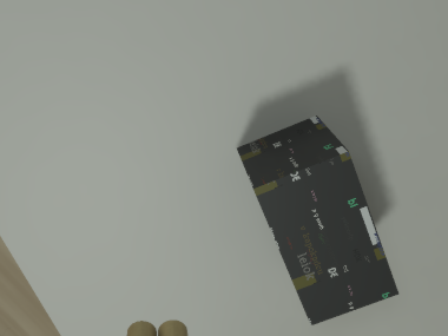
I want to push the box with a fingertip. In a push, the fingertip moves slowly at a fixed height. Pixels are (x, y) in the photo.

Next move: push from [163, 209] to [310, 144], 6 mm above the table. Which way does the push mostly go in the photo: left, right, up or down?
right

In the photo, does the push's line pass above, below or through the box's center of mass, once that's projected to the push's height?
Above it

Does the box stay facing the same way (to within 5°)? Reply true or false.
false
